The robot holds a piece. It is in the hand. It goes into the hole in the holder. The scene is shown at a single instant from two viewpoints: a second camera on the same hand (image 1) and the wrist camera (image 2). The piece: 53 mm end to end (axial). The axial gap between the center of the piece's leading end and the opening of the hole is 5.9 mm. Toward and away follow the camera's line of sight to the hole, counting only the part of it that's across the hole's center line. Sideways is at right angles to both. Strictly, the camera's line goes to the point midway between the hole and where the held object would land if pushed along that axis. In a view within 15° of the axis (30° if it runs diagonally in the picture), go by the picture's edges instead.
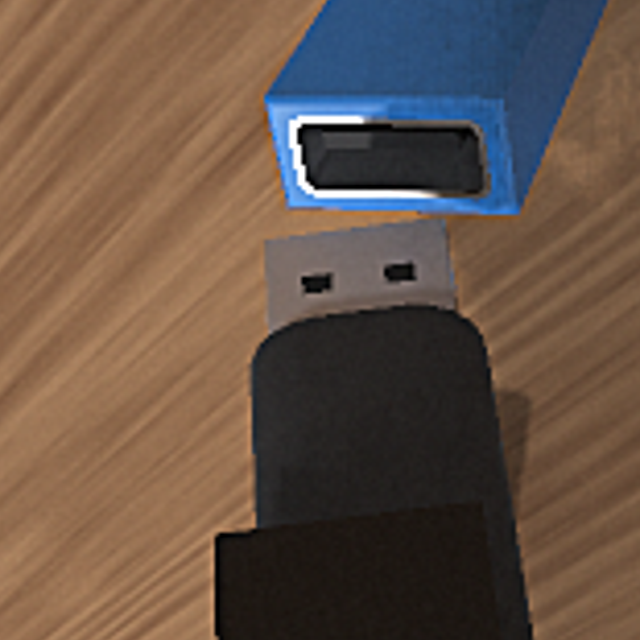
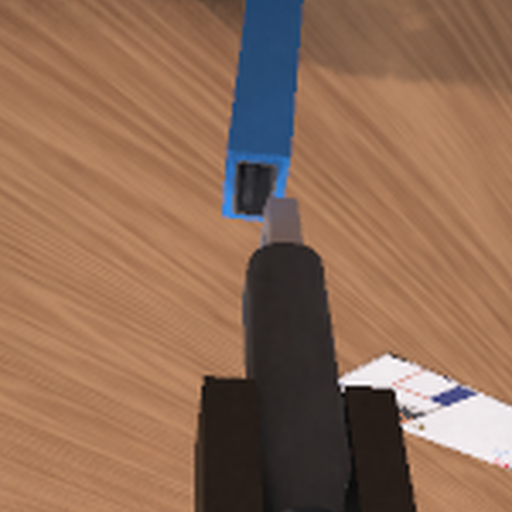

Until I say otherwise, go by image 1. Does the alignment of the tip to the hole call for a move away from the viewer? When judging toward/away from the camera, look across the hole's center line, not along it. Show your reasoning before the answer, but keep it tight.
Image 1: tip at (357, 252), hole at (389, 157)
Image 2: tip at (276, 229), hole at (254, 190)
Let g be the gap along the axis, d the offset away from image 1's camera, and s the offset to the right in image 1
s ≈ 1.0 mm
In image 1 it looks 6.6 mm out along the axis: 0.58 g + 0.81 d - 0.01 s = 6.6
In image 2 it looks 3.8 mm across the axis (right is positive): 0.85 d + 0.53 s = 3.8
Solving: g = 6.0 mm, d = 3.8 mm
So: No
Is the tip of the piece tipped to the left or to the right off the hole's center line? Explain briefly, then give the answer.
Tip at (357, 252)
20 mm back along its center line: (378, 456)
If it were straight, that would be at (261, 438)
The difference has a component of 111.4 px to the right
At about 16.91 px/mm, that's 111.4 / 16.91 = 6.6 mm
Its rear end leans asin(6.6 / 20) = 19° that way, so its tip points to the left
So: Left
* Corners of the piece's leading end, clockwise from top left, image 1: (262, 237), (444, 214), (450, 267), (272, 290)
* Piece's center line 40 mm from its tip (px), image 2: (295, 439)
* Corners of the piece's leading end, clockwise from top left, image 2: (266, 195), (298, 198), (285, 262), (256, 260)
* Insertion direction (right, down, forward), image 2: [0.09, -0.94, 0.32]
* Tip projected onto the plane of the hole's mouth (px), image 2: (279, 197)
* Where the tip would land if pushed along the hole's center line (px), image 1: (381, 205)
